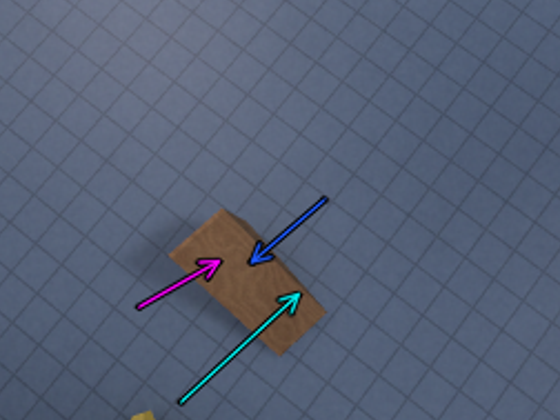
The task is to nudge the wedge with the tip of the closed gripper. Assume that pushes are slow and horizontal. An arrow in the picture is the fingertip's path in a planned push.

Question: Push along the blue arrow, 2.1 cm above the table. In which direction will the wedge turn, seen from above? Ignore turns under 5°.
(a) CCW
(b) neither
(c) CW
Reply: b
